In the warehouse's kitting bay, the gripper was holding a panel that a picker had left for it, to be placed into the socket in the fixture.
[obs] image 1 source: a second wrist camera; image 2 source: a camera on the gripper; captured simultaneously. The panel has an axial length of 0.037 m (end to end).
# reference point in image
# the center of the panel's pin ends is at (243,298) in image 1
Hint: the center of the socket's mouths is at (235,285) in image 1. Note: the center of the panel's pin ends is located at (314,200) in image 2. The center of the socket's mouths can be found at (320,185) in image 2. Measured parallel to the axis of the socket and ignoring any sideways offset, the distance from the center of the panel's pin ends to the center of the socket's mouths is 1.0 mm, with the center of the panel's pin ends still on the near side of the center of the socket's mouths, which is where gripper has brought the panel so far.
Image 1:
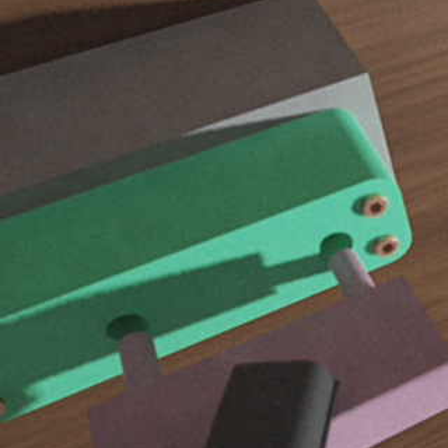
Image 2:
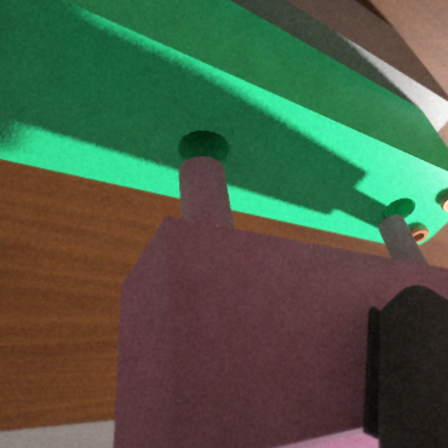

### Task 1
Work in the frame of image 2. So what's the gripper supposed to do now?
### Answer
Tilt the panel's back end 2° to the left, pivoting on its leading end. Roll it 2° anticlockwise, as seen from its back end. Shift the panel 1.7 mm to the right and 2.1 mm nearer to the camera. Then guide it straight in.
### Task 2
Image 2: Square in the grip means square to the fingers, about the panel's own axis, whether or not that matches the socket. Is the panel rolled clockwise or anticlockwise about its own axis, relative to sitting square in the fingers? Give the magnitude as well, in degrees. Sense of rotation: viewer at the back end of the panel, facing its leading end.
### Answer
0°
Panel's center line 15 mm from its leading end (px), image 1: (265,355)
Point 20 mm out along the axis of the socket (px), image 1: (260,366)
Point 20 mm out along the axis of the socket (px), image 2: (353,286)
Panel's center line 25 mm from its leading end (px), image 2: (362,337)
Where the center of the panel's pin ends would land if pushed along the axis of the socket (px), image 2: (313,196)
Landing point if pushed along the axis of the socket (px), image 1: (242,294)
